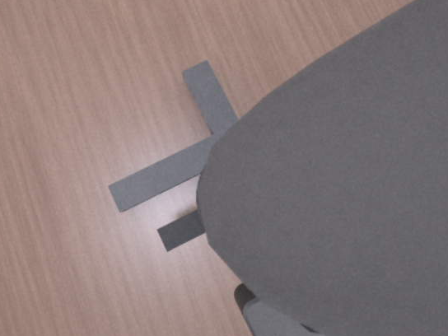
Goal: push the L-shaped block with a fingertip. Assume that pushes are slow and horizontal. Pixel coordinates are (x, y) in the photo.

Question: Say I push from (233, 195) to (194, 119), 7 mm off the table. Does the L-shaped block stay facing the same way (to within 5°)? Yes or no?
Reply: No
